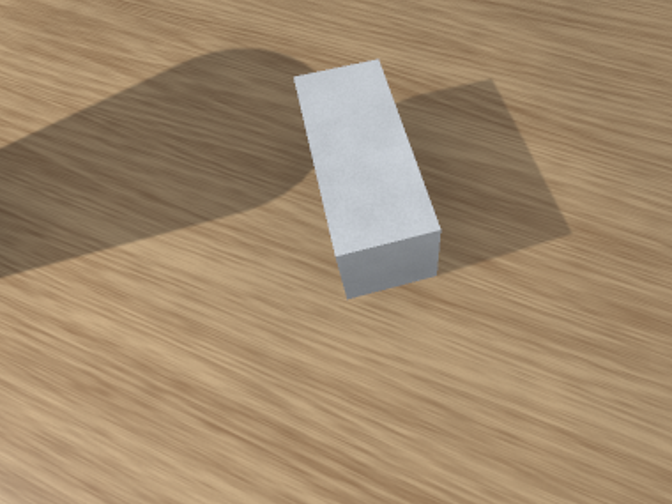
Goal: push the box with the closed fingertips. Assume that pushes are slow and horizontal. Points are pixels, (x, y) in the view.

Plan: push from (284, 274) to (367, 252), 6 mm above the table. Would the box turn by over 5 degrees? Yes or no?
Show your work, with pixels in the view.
In the view, it goes mostly right.
The center of mass is at (363, 174). Projected to the push's height, it's at (365, 190).
The push's line passes below the center of mass.
Pushing right, below the center of mass, turns it counterclockwise.
Answer: Yes
